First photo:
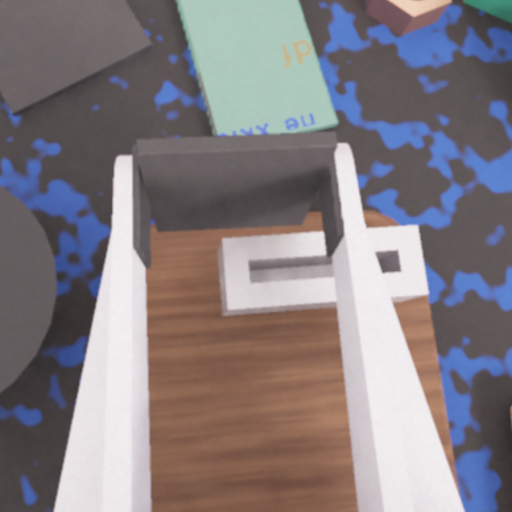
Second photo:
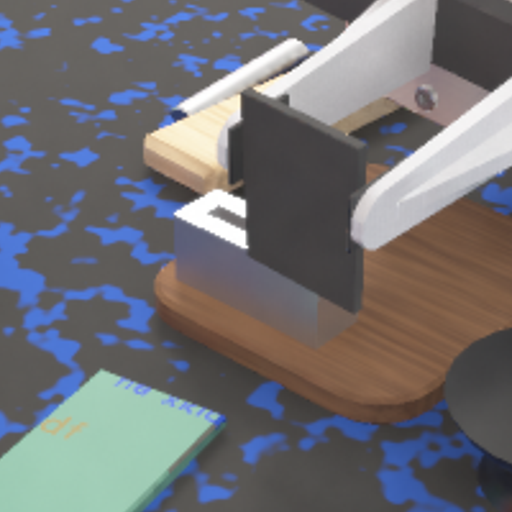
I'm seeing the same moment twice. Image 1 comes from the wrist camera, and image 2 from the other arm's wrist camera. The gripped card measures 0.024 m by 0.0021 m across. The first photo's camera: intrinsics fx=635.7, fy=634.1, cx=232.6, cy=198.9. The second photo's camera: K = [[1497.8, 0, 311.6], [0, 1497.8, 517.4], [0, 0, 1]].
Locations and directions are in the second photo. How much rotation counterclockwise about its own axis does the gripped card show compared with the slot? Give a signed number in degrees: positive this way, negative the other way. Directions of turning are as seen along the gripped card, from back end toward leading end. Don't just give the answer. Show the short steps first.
Across its leading end, its midline runs from (250,253) to (358,312)
Matched to the slot, that would run from (249,254) to (359,311)
So it's rolled about 2° clockwise
So: -2
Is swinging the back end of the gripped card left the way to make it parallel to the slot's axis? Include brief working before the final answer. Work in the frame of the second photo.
Leading end at (303,282)
30 mm back along its center line: (302,127)
If it were straight, that would be at (308,118)
The difference has a component of 6.0 px left
At about 6.48 px/mm, that's 6.0 / 6.48 = 0.9 mm
Its back end leans asin(0.9 / 30) = 2° that way, so its leading end points right
So: No
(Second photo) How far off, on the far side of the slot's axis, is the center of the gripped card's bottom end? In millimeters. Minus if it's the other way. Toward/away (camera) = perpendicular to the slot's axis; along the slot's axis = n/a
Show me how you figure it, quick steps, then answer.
The second photo: leading end at (303,282), slot at (265,234)
The first photo: leading end at (229,223), slot at (325,266)
Let g be the gap along the axis, d the offset away from the second photo's camera, and s the offset to the right in the second photo
s ≈ 6.6 mm
In the second photo it looks -7.9 mm out along the axis: 0.85 g + 0.52 d - 0.01 s = -7.9
In the first photo it looks -14.7 mm across the axis (down is positive): 0.98 d + 0.18 s = -14.7
Solving: g = 0.7 mm, d = -16.2 mm
So: -16.2
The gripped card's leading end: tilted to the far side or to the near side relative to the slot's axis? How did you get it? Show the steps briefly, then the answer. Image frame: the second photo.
Leading end at (303,282)
30 mm back along its center line: (302,127)
If it were straight, that would be at (308,118)
The difference has a component of 8.7 px to the near side
At about 3.06 px/mm, that's 8.7 / 3.06 = 2.8 mm
Its back end leans asin(2.8 / 30) = 5° that way, so its leading end points to the far side
So: Far side
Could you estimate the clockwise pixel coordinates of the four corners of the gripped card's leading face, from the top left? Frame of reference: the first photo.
(157,220), (300,213), (301,225), (157,232)
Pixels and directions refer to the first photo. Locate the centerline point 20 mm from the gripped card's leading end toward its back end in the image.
(234,179)
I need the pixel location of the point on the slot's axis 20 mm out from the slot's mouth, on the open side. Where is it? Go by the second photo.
(267,130)
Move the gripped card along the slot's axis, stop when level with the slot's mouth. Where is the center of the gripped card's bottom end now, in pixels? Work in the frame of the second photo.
(303,285)
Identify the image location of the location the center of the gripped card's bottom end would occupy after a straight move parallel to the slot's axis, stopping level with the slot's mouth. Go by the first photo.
(229,223)
